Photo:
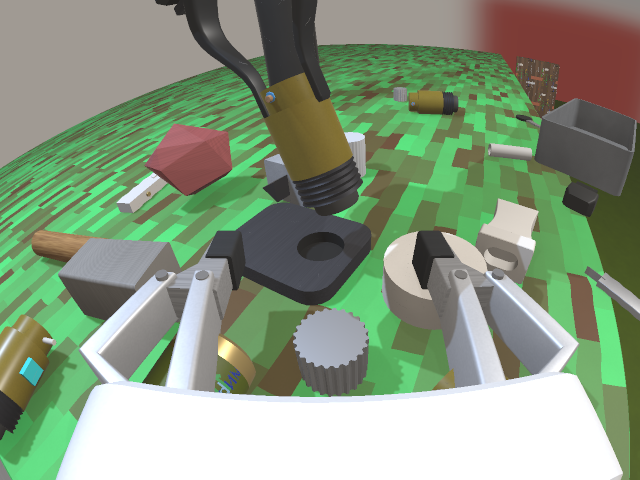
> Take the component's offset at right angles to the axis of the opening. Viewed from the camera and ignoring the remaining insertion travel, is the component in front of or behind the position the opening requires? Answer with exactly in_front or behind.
in_front

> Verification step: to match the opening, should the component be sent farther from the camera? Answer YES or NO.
YES

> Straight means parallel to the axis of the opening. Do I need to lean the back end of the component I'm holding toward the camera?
Yes.

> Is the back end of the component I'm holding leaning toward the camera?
No.

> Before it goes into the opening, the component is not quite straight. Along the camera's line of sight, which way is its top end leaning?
Away from the camera

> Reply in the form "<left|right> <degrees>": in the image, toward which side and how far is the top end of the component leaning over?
left 18

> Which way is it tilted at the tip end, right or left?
right

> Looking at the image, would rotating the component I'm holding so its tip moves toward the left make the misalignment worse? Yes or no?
No

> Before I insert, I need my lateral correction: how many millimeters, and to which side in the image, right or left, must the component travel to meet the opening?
10.3 mm, left

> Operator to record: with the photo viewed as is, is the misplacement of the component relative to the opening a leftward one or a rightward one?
Rightward
